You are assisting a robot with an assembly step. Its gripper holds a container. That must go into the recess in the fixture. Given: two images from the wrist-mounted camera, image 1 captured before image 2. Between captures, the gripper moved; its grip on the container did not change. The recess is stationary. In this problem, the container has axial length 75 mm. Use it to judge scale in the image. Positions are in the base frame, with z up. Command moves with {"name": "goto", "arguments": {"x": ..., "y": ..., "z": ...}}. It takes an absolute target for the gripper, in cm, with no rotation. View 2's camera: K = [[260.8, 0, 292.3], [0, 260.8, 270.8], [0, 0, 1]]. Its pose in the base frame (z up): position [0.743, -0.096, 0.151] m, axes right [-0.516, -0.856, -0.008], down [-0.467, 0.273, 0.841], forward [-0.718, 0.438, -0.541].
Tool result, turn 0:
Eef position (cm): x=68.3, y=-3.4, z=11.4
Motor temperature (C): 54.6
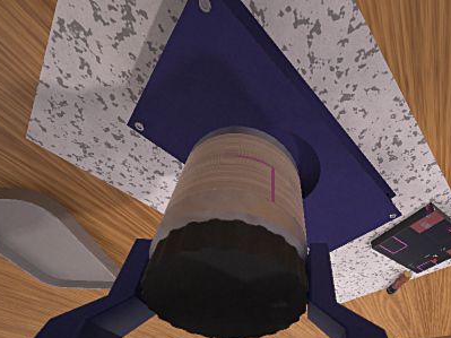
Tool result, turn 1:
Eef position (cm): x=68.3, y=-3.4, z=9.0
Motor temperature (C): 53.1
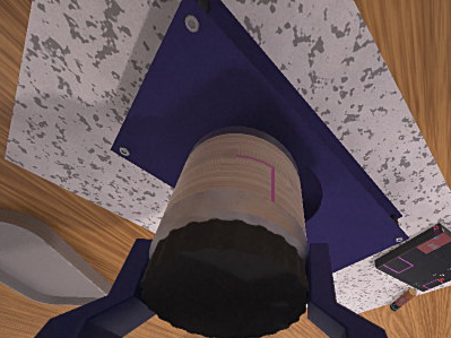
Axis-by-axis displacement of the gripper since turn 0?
x=0.0, y=0.0, z=-2.4
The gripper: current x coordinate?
68.3 cm
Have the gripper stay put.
{"name": "goto", "arguments": {"x": 68.3, "y": -3.4, "z": 9.0}}
